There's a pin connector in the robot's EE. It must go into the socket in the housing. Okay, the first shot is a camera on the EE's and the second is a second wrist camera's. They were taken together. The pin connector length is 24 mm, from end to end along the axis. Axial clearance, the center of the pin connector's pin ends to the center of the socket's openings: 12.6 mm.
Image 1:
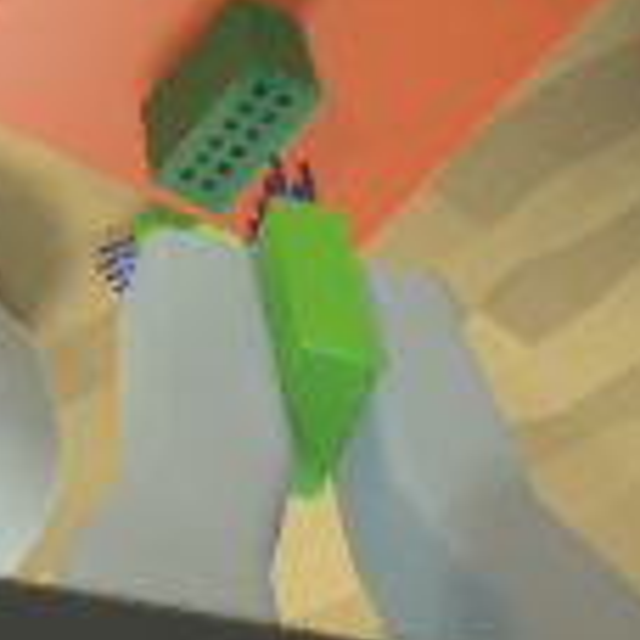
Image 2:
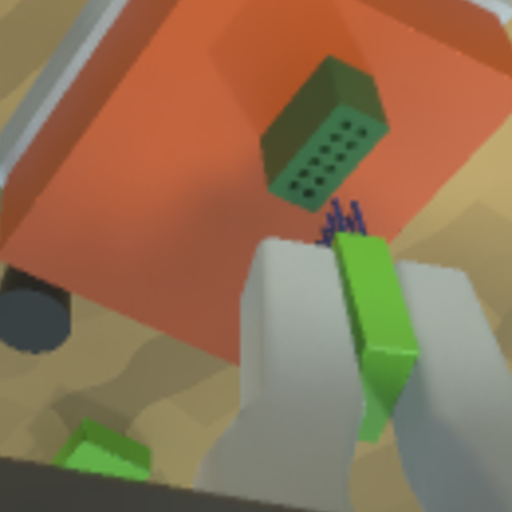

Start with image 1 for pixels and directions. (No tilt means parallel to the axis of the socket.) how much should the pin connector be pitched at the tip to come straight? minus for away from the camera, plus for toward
+2.8°

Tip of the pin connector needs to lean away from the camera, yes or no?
No

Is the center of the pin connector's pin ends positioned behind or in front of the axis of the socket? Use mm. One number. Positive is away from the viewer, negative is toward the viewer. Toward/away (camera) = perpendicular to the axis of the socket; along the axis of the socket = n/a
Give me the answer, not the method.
-1.8

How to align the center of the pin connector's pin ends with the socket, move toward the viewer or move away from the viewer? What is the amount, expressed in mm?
1.8 mm away

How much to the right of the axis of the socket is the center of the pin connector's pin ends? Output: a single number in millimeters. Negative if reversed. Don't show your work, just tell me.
1.7

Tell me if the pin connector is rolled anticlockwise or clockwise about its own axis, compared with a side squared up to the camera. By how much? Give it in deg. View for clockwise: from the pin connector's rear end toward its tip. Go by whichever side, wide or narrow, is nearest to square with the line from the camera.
22.9 degrees clockwise

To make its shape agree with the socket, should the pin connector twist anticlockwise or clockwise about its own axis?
clockwise

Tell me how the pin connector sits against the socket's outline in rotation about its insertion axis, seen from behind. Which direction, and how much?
Counterclockwise, 19.0 degrees

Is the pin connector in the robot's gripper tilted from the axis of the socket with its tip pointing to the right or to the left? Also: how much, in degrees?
1.9 degrees right

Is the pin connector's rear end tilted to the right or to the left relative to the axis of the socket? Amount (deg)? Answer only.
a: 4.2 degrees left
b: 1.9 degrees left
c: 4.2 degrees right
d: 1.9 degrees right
b
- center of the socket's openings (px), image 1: (234, 140)
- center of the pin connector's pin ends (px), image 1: (270, 215)
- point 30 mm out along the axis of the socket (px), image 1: (288, 385)
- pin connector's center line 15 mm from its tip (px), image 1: (292, 338)
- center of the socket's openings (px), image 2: (327, 160)
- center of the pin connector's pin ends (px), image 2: (331, 236)
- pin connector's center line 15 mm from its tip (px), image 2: (355, 330)
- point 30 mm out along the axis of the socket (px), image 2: (366, 330)
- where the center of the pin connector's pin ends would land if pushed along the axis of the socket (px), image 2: (317, 172)
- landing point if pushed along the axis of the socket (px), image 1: (249, 123)

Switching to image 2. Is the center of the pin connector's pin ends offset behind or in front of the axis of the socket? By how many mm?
1.8 mm behind

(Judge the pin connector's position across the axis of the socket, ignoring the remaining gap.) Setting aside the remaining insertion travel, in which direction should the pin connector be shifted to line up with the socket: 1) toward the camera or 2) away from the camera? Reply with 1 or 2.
1
